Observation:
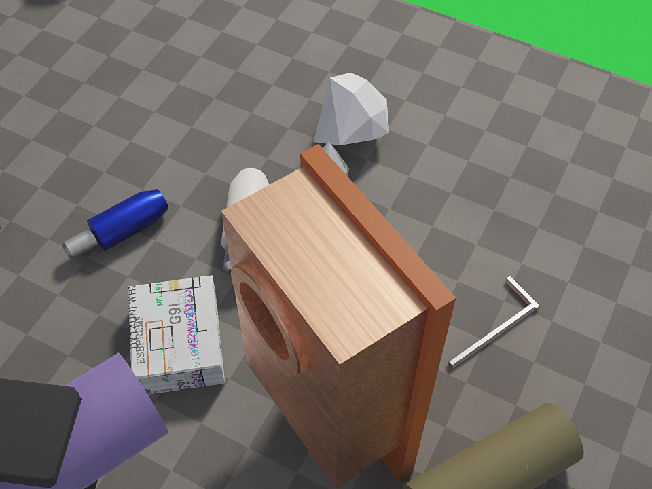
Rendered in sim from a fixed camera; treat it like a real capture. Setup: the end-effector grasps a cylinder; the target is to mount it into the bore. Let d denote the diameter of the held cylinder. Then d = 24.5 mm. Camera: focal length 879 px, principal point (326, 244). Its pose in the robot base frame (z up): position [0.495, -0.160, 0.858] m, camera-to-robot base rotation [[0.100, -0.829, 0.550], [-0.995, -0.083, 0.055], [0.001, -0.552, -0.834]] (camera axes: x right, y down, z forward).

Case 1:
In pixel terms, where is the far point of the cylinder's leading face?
(141, 394)
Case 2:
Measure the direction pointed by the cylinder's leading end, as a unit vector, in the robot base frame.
[0.67, -0.74, 0.02]
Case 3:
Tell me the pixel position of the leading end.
(143, 392)
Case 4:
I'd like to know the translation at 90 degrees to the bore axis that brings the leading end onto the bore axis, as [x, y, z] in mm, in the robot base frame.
[0.0, 0.0, 0.0]
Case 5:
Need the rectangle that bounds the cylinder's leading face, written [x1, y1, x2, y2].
[118, 353, 168, 432]
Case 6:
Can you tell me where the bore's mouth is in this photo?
(263, 321)
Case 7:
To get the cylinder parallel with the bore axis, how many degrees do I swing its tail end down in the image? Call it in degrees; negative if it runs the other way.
-1.8
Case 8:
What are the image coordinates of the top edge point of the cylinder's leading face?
(118, 352)
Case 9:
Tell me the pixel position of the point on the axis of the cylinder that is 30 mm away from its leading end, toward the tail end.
(38, 460)
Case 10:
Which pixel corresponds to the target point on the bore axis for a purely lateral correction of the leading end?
(143, 392)
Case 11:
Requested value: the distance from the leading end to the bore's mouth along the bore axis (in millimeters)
36.8 mm
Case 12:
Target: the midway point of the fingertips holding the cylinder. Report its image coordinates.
(82, 459)
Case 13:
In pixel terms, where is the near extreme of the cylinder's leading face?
(145, 391)
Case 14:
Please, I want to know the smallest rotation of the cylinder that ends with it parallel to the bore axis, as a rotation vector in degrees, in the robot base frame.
[1, 1, -1]
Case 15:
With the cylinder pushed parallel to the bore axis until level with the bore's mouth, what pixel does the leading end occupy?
(263, 321)
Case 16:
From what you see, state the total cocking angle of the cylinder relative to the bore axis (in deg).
1.9°
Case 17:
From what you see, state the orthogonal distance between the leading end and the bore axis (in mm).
0.0 mm
